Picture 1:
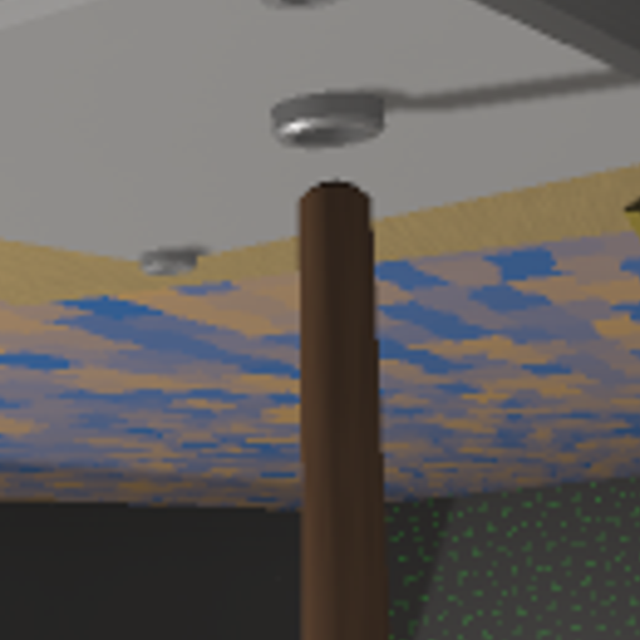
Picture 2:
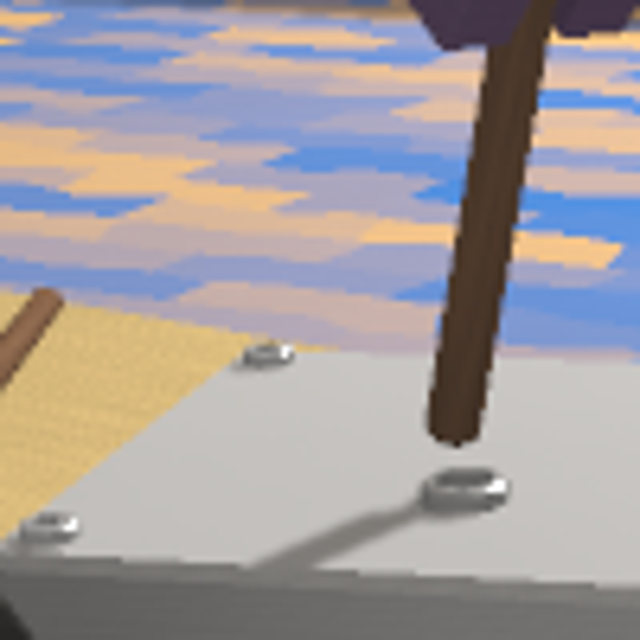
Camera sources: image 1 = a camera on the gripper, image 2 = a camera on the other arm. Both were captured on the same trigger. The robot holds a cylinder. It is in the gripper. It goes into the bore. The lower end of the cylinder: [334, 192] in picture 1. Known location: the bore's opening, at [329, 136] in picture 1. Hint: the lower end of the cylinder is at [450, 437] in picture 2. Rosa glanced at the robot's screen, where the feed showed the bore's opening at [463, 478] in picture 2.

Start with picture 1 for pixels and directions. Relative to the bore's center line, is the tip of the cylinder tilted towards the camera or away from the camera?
Away

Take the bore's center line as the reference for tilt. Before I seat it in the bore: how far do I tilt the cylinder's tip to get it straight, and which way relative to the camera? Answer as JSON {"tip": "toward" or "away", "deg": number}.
{"tip": "toward", "deg": 14.5}

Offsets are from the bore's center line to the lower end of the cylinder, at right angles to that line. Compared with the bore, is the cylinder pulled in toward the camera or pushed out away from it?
Pushed out
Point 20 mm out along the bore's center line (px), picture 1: [358, 438]
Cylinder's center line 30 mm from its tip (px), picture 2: [502, 132]
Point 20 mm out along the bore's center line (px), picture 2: [449, 266]
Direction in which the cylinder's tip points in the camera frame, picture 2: [-0.16, 0.89, 0.42]
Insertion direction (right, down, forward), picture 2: [0.06, 0.96, 0.29]
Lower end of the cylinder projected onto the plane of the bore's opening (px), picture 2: [453, 475]
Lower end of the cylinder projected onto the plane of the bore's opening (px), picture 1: [329, 141]

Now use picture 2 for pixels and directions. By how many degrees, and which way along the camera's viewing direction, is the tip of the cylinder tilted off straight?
8.8° away from the camera
